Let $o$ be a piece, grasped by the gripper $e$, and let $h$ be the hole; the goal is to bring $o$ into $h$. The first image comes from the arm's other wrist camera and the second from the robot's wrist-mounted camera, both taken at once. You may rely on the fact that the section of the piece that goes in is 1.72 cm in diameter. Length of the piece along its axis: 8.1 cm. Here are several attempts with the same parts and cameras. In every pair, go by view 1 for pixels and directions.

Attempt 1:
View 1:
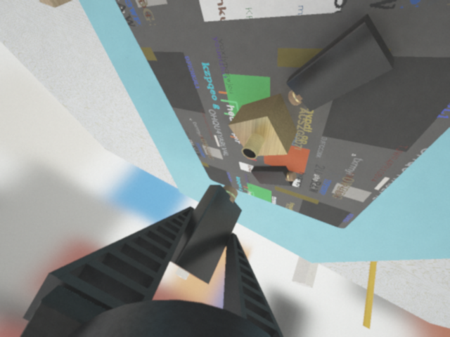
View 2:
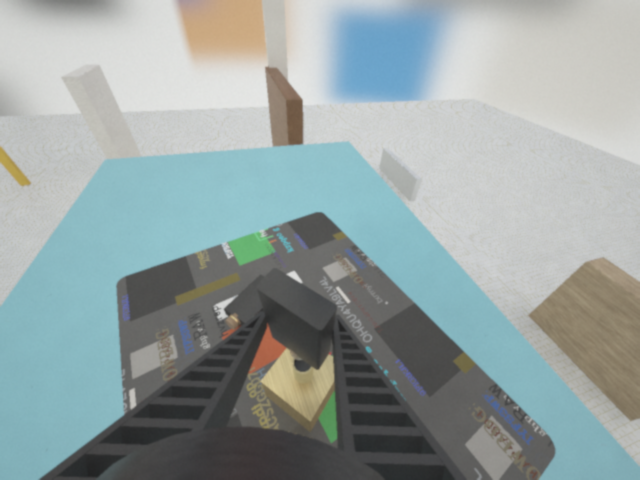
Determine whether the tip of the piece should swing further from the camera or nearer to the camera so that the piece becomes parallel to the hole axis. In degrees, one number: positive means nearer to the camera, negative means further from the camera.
7
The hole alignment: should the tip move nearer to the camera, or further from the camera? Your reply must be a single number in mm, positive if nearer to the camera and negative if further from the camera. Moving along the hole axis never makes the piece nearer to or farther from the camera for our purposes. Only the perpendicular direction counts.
-13.3
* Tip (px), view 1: (230, 190)
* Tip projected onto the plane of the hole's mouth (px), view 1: (253, 148)
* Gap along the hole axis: 59.0 mm

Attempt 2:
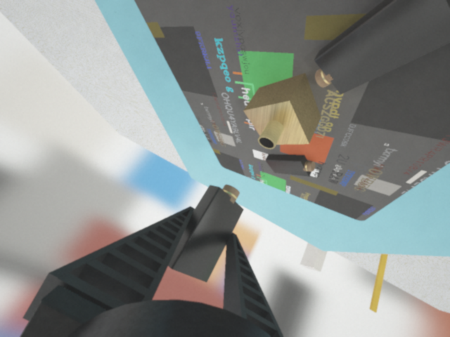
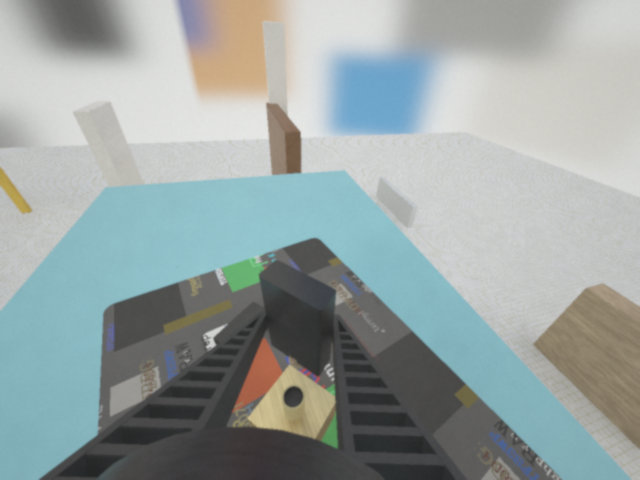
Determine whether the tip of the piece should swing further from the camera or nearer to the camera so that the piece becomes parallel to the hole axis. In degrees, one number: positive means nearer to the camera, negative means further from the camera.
1
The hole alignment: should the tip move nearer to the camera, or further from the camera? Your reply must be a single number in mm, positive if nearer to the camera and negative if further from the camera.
-1.9
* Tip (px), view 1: (232, 189)
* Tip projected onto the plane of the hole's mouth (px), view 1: (261, 139)
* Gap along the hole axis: 66.4 mm

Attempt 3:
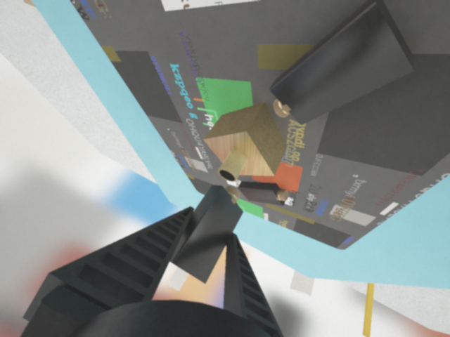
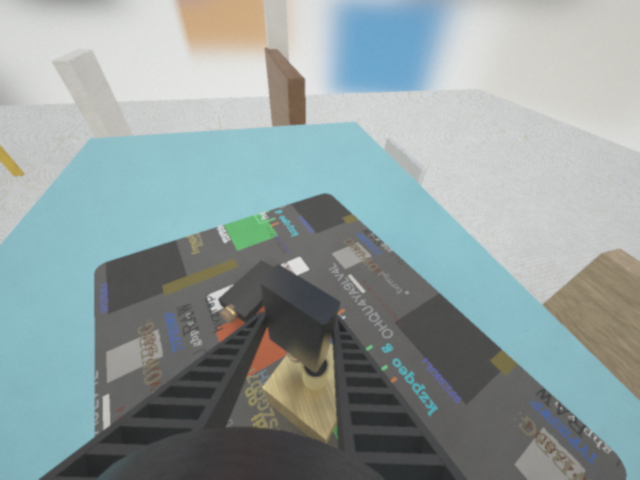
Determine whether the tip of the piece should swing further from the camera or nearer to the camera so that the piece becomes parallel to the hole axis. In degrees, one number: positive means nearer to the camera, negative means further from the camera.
2
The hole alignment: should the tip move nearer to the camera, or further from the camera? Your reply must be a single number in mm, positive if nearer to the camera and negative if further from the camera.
8.3
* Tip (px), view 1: (232, 190)
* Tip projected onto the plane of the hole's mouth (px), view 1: (236, 184)
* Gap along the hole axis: 7.7 mm
